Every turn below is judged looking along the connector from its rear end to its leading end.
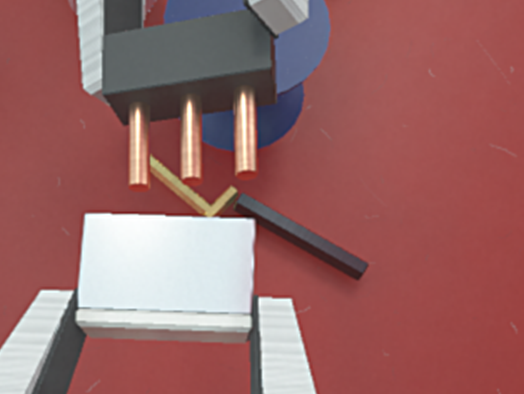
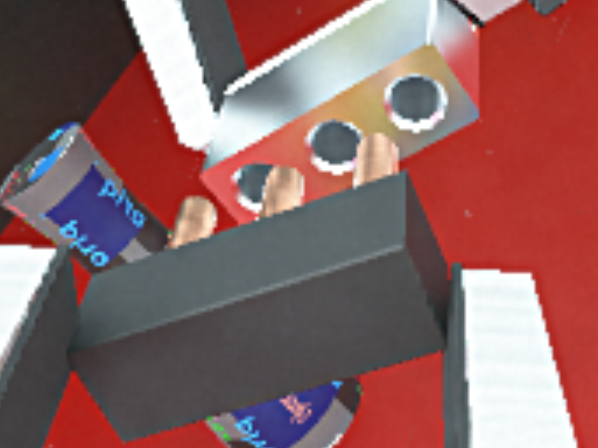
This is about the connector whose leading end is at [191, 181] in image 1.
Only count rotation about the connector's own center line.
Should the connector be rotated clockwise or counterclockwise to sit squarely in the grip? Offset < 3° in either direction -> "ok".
Clockwise
